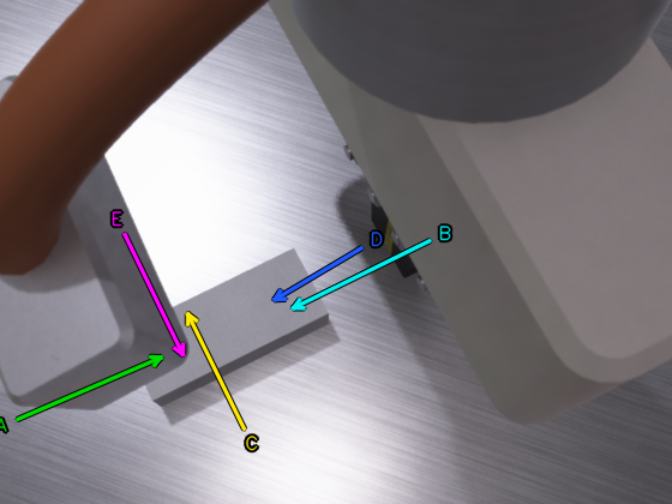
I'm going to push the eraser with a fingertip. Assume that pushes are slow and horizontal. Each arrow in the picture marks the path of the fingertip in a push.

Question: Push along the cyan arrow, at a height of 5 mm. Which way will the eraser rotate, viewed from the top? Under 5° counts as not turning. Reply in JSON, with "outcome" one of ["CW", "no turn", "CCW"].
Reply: {"outcome": "no turn"}
